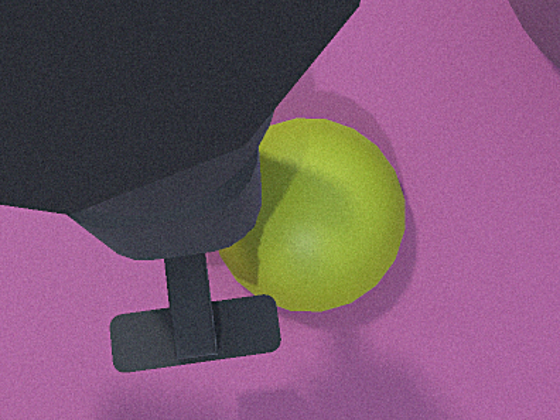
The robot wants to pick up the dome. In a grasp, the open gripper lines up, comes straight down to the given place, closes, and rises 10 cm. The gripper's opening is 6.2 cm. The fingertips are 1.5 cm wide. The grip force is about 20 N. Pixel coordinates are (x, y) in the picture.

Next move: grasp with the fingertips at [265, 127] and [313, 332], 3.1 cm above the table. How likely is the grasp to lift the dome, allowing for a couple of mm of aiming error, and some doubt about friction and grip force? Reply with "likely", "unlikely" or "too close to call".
unlikely
